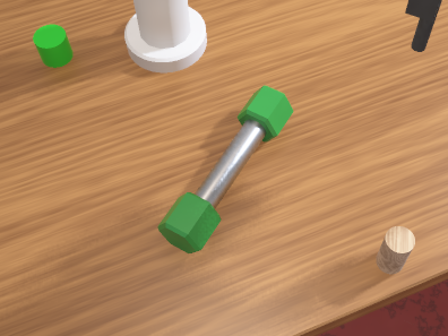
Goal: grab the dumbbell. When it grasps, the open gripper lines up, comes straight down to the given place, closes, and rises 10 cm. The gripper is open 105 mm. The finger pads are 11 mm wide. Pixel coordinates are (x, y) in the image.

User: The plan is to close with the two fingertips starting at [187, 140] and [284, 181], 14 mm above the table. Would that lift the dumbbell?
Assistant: Yes.
